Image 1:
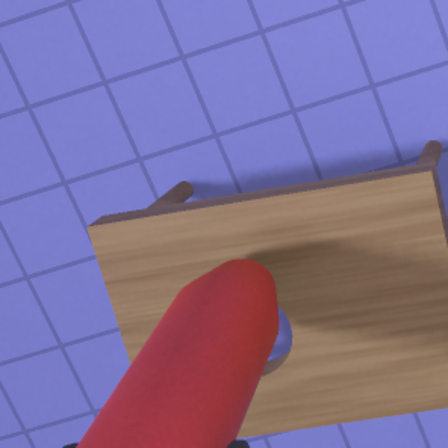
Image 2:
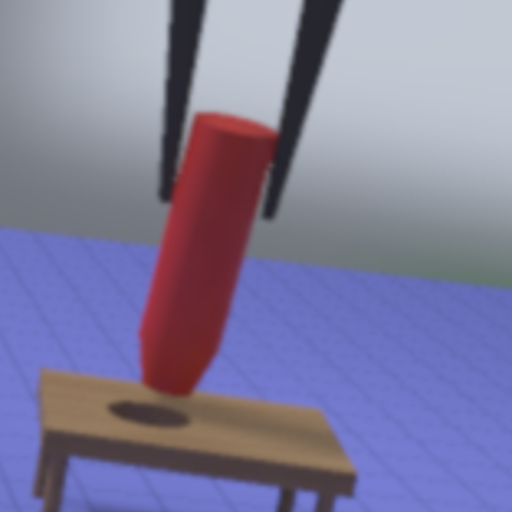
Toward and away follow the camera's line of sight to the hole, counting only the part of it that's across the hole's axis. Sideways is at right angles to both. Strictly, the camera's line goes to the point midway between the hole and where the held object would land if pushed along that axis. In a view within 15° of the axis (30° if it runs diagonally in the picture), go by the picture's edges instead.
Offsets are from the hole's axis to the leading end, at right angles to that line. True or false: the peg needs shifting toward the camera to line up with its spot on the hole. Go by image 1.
False
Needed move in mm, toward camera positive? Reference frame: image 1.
-13.4 mm
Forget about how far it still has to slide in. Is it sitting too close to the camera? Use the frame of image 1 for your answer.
Yes
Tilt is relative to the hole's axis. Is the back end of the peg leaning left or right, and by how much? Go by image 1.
Right, 6°
